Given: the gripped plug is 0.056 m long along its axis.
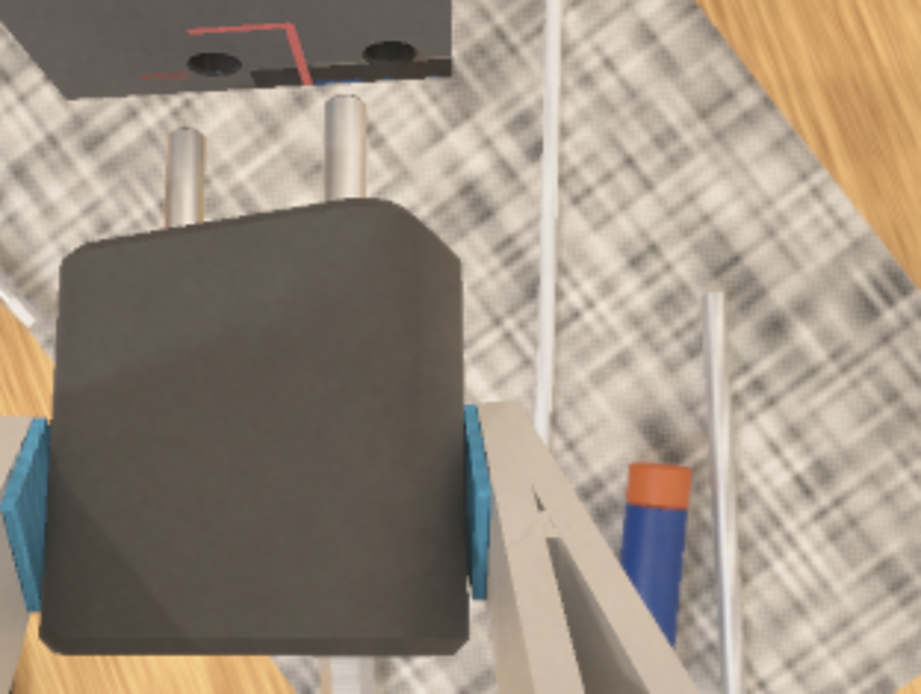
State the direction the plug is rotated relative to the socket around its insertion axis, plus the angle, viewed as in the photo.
counterclockwise, 18°
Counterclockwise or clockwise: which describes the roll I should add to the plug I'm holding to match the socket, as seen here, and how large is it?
Clockwise, 18°.
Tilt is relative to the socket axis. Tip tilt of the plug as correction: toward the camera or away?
As correction, the tip should be tilted 4° toward the camera.
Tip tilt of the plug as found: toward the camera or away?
As found, the tip is tilted 4° away from the camera.
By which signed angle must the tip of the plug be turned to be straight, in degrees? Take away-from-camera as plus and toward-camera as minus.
-4°
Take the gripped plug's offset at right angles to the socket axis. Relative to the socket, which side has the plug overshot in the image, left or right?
Left
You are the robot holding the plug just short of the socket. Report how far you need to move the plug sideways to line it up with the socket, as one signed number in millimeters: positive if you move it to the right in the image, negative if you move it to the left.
+4.1 mm
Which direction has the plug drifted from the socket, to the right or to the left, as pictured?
It has drifted to the left.
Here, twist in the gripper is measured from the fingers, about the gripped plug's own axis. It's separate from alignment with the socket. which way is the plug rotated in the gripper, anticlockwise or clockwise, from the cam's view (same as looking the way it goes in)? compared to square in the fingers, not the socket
anticlockwise
